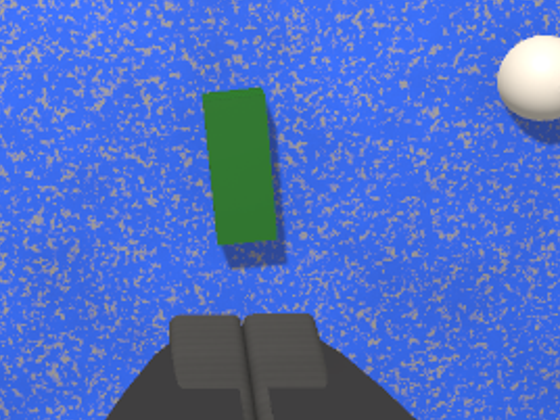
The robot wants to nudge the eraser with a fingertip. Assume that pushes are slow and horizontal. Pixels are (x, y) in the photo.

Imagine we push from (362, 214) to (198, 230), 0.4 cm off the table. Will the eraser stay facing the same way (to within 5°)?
No.
